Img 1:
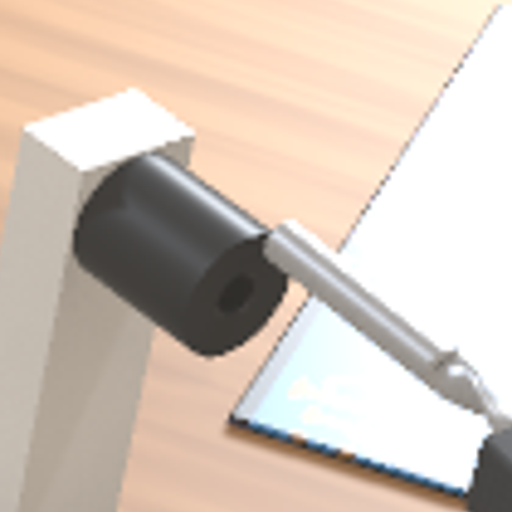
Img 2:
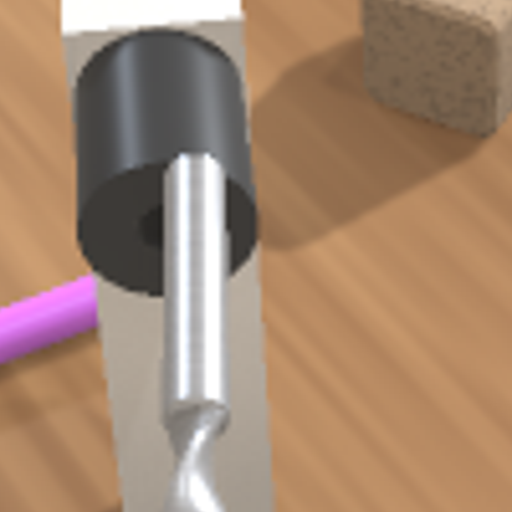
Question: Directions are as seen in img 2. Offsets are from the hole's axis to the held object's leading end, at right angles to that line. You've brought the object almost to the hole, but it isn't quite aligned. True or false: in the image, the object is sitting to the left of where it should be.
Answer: False
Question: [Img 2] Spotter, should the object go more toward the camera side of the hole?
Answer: No
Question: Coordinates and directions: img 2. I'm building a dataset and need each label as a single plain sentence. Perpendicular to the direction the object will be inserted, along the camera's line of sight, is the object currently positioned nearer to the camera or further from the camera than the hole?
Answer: It is positioned nearer to the camera.
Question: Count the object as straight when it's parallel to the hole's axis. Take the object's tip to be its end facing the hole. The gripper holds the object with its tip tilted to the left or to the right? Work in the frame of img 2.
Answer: The tip is tilted to the right.
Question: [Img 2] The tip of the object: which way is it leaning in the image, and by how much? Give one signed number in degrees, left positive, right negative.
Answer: -3°
